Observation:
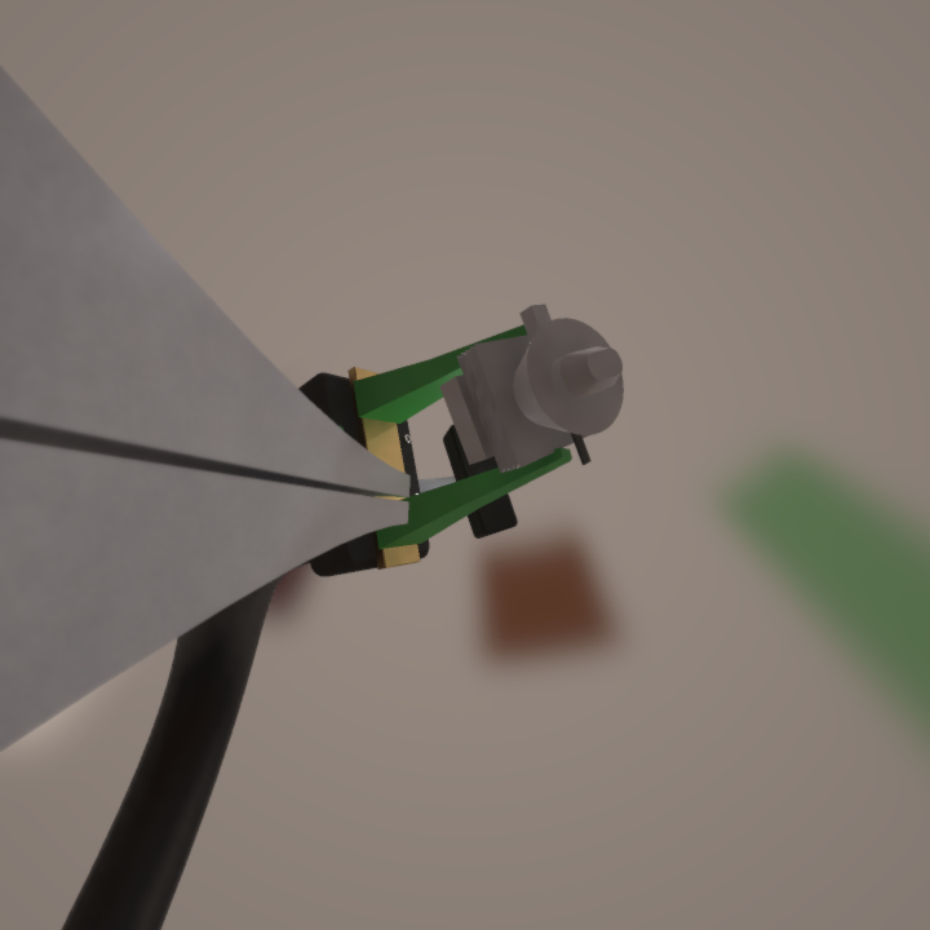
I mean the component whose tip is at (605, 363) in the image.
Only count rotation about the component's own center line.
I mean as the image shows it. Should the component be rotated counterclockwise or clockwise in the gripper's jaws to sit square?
Clockwise
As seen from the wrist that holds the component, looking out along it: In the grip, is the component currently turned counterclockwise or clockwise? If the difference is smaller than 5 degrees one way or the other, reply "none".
Clockwise
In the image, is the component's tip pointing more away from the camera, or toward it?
Toward
